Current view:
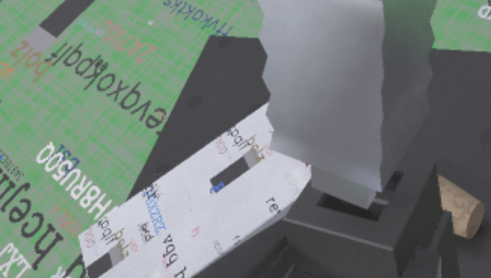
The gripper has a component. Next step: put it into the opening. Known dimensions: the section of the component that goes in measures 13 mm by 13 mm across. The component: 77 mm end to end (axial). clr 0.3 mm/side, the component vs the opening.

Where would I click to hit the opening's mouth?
(360, 188)
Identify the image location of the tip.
(352, 178)
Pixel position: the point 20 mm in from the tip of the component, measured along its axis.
(352, 105)
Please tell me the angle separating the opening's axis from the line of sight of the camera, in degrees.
47
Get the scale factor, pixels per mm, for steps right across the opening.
4.6
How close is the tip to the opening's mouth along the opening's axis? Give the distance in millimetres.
4.7 mm
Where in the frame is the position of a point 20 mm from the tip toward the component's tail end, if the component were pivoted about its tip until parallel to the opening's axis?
(337, 102)
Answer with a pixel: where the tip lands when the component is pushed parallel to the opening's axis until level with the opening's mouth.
(356, 194)
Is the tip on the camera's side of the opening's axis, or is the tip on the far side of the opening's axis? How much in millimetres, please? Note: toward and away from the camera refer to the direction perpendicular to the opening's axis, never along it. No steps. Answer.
1.5 mm to the camera's side
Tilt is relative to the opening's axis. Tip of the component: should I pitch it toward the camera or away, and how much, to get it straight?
Toward, 5°
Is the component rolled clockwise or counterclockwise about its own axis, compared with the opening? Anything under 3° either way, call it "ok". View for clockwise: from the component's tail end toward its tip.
ok
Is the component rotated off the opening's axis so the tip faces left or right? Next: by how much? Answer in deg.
8° left
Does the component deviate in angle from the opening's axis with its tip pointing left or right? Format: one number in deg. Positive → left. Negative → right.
8
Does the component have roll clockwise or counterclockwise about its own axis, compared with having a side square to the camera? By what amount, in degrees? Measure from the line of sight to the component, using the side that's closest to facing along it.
26° clockwise
